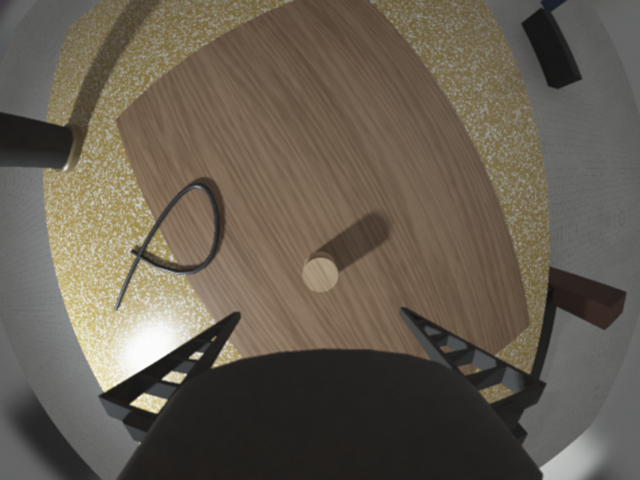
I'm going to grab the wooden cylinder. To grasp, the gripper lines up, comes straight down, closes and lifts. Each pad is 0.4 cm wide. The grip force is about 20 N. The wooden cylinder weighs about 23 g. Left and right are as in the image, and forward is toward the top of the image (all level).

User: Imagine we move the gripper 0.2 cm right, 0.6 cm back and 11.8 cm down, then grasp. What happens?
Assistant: It's held firmly, and lifts cleanly.
